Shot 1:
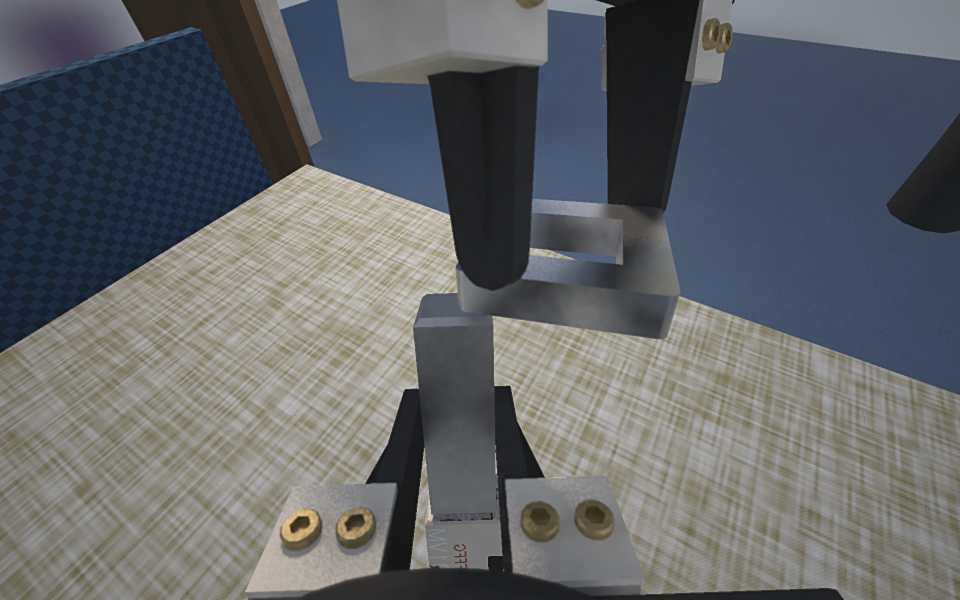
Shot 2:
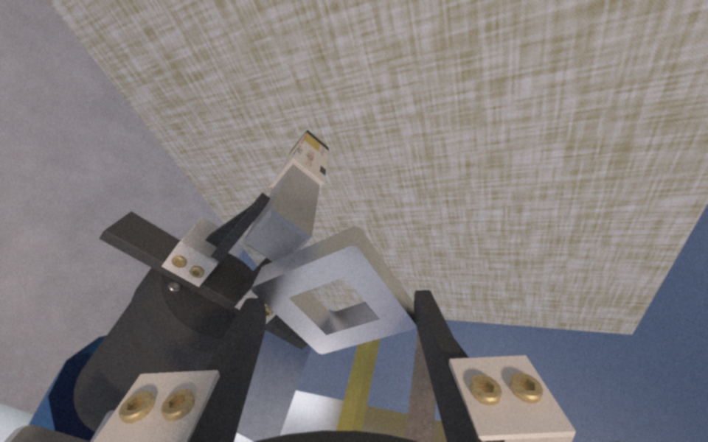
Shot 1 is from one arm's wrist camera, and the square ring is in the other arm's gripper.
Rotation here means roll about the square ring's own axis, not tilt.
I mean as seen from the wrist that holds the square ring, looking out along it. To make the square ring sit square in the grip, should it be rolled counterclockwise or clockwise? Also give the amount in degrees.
Clockwise, 30 degrees
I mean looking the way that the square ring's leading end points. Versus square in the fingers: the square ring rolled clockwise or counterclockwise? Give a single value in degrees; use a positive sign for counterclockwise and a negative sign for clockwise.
30
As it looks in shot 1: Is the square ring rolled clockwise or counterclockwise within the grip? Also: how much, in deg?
Counterclockwise, 30 degrees
